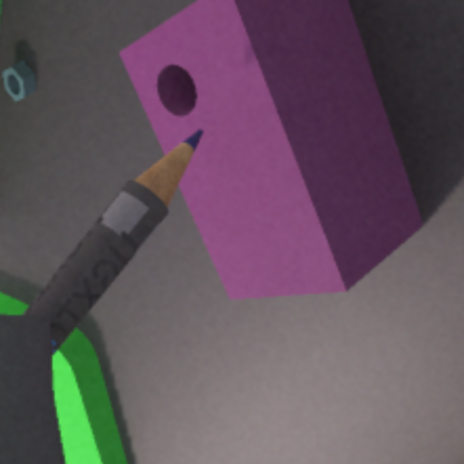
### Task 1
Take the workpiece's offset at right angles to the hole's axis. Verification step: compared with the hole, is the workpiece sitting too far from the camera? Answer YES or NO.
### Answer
NO

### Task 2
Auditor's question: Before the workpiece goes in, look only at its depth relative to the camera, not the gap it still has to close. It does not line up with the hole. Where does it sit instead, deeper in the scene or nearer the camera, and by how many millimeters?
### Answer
Nearer the camera, 9.2 mm

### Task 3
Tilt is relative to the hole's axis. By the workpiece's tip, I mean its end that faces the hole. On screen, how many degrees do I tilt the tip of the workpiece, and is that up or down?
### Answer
19°, down

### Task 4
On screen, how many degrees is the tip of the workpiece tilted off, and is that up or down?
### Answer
19°, up

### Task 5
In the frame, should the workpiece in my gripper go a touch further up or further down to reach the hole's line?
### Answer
up

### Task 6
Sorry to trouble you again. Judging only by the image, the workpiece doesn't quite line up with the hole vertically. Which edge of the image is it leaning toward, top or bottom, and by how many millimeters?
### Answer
Bottom, 8.9 mm

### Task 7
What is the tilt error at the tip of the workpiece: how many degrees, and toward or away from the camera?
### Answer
21° toward the camera
